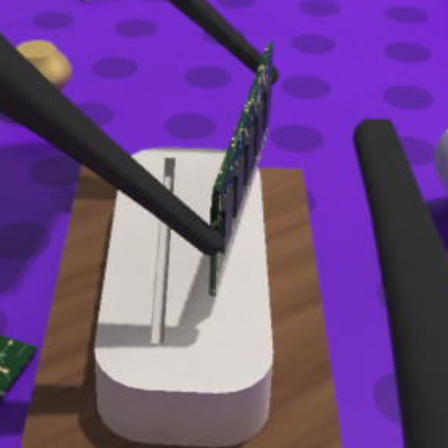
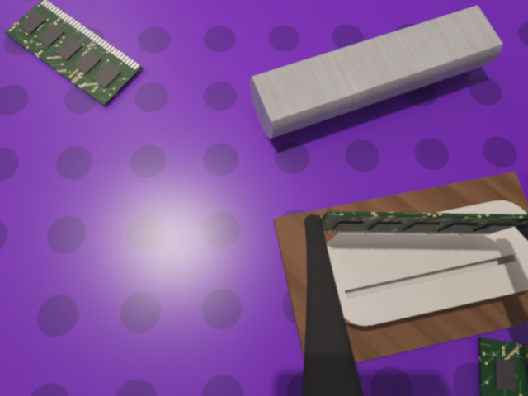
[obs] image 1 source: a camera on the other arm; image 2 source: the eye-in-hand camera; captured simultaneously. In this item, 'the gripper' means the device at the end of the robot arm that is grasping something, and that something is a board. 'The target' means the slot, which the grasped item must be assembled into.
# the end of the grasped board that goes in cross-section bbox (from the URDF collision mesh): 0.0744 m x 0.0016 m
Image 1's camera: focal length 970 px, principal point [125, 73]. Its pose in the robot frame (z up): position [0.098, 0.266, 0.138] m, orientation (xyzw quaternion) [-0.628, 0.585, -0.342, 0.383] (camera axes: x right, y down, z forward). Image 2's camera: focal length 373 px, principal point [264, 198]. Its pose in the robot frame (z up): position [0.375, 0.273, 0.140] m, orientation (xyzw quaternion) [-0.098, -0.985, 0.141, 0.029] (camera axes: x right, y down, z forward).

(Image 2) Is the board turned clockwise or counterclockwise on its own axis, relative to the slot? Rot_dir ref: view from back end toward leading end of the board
clockwise
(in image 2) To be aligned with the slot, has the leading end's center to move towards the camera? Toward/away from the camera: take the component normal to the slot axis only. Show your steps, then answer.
Image 2: leading end at [400, 231], slot at [431, 275]
Image 1: leading end at [242, 204], slot at [164, 238]
Let g be the gap along the axis, d the offset away from image 2's camera, and s the offset downward in image 2
s ≈ -20.9 mm
In image 2 it looks -6.9 mm out along the axis: 0.44 g + 0.89 d + 0.12 s = -6.9
In image 1 it looks 8.8 mm out along the axis: 0.79 g - 0.61 d - 0.04 s = 8.8
Solving: g = 4.5 mm, d = -7.2 mm
Final answer: no
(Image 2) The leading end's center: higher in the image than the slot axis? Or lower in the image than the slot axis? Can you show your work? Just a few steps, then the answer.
Leading end at [400, 231], slot at [431, 275]
Gap along the axis ≈ 4.6 mm
Pushed straight in, it lands at [396, 234]
Its miss has a component of 50.7 px up in the image
Scale that way ≈ 2.43 px/mm
Offset = 50.7 / 2.43 = 20.9 mm
Final answer: higher
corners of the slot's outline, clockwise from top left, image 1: [164, 157], [175, 157], [163, 343], [149, 342]
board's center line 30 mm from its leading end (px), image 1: [246, 106]
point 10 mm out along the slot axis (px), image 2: [443, 273]
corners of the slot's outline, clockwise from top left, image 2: [344, 290], [513, 254], [516, 261], [346, 298]
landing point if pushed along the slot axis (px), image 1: [241, 218]
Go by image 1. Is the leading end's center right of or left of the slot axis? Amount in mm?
right, 20.0 mm
